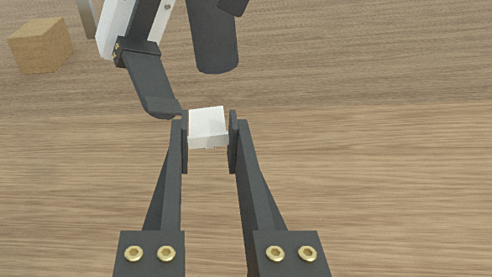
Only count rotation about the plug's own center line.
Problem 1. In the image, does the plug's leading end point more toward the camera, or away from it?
Away
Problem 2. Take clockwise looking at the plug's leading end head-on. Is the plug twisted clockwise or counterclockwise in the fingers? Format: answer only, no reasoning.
Clockwise
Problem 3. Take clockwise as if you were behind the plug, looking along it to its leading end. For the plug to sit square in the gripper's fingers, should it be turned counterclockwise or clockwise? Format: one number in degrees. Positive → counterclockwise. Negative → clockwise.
-9
